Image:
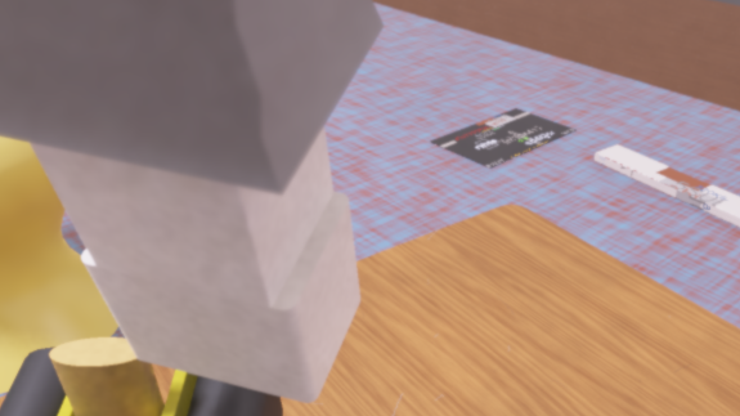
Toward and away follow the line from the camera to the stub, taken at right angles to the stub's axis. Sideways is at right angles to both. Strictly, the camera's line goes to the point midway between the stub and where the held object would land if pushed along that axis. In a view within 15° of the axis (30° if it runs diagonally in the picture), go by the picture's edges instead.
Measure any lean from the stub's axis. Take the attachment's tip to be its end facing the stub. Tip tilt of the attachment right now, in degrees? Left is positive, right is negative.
-6°
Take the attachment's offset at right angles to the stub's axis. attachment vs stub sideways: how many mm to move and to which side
11.7 mm, left
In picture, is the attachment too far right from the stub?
Yes
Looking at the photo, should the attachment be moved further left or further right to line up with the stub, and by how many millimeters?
Further left, 11.7 mm
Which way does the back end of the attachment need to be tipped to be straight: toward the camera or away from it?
The back end needs to be tipped away from the camera.
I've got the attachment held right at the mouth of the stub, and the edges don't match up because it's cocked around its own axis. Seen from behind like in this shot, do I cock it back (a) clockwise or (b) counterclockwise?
b
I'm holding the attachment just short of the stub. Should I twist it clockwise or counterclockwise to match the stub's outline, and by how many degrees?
Counterclockwise, 17 degrees.
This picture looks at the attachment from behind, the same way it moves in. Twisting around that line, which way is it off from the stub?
Clockwise.
